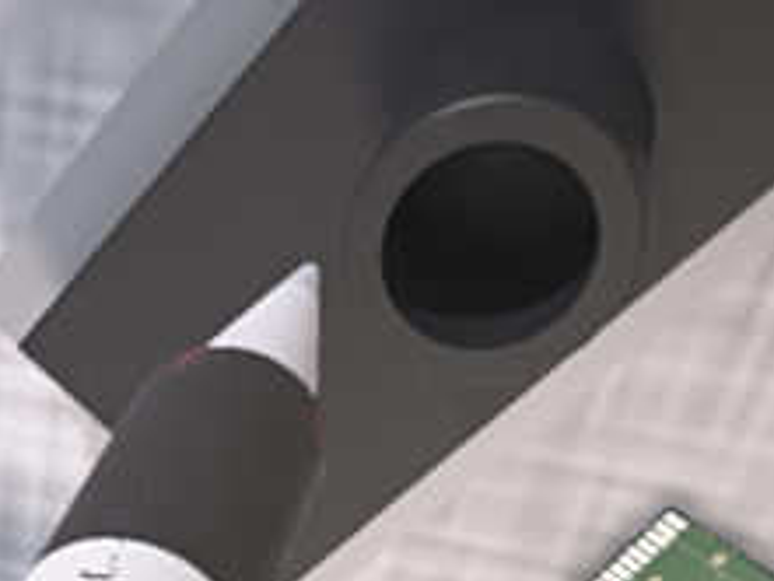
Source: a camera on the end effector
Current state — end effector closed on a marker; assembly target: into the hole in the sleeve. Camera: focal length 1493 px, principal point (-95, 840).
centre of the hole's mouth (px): (486, 250)
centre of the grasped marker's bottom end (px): (310, 271)
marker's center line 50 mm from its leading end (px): (180, 533)
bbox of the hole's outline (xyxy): [380, 140, 600, 349]
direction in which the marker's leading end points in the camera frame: [0.38, -0.66, 0.65]
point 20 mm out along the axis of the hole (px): (465, 320)
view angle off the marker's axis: 24°
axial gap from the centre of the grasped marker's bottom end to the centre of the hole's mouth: 20 mm
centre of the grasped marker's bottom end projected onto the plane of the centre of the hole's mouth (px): (344, 207)
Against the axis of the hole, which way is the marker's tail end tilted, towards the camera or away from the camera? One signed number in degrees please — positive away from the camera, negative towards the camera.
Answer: +3
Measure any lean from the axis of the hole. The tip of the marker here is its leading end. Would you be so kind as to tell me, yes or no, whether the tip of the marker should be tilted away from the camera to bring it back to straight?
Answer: Yes
